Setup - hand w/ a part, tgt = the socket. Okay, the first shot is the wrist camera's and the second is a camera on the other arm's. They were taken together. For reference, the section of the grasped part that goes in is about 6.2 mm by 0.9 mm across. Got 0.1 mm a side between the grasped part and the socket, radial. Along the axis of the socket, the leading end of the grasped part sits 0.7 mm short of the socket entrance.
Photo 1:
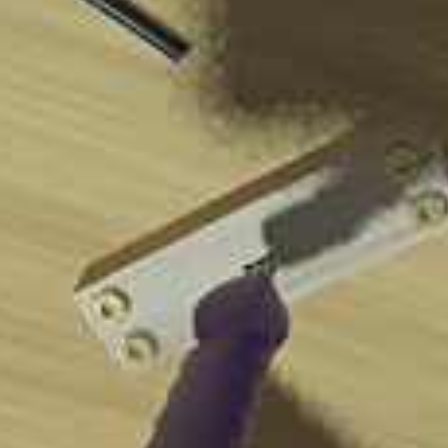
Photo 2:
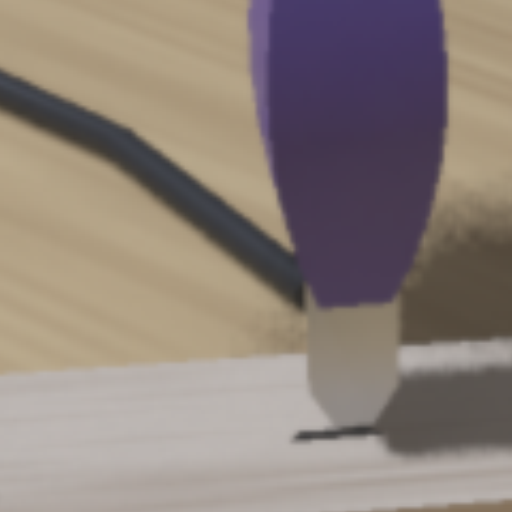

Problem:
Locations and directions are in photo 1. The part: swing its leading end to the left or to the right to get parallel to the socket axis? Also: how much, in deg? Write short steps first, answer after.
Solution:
Leading end at (263, 262)
50 mm back along its center line: (217, 386)
If it were straight, that would be at (242, 405)
The difference has a component of 27.6 px to the left
At about 7.24 px/mm, that's 27.6 / 7.24 = 3.8 mm
Its back end leans asin(3.8 / 50) = 4° that way, so its leading end points to the right
Final answer: 4° left
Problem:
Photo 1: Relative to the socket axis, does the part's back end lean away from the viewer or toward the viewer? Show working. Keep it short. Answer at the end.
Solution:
If it were straight, the part would be seen about 24° from end-on
It's seen about 21° from end-on
Its back end leans 24 - 21 = 3° toward the viewer, so its leading end points away from the viewer
Final answer: toward
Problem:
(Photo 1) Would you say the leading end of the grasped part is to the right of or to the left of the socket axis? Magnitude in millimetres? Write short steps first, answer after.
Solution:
Leading end at (263, 262), socket at (258, 263)
Gap along the axis ≈ 0.7 mm
Pushed straight in, it lands at (264, 260)
Its miss has a component of 5.5 px to the right
Scale that way ≈ 5.69 px/mm
Offset = 5.5 / 5.69 = 1.0 mm
Final answer: 1.0 mm right
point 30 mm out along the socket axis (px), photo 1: (245, 340)
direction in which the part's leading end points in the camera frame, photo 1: [0.07, -0.44, 0.89]
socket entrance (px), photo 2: (336, 433)
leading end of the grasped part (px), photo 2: (353, 424)
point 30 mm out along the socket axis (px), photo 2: (348, 35)
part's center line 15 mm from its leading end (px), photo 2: (349, 227)
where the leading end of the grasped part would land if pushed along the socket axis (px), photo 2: (353, 432)
